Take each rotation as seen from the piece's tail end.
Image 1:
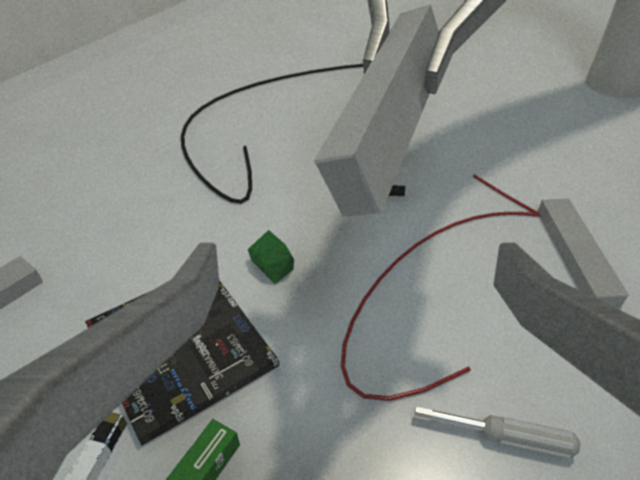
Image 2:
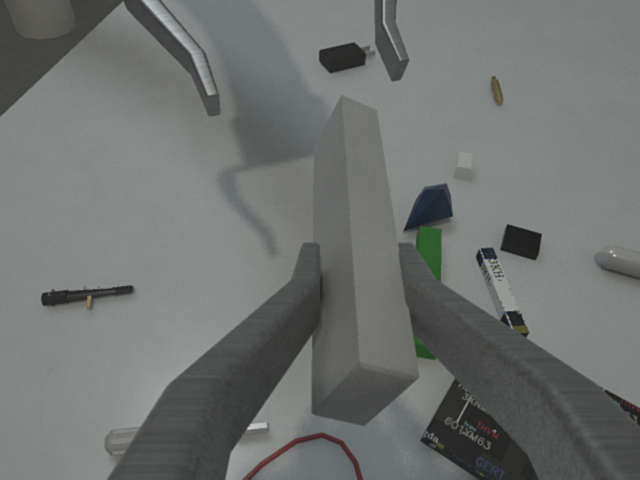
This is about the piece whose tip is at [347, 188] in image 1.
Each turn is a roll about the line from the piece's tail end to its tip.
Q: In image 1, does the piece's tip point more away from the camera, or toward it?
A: toward
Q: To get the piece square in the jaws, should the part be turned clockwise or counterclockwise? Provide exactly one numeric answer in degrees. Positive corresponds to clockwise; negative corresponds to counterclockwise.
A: -25
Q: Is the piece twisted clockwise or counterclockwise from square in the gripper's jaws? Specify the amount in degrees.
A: clockwise, 25°
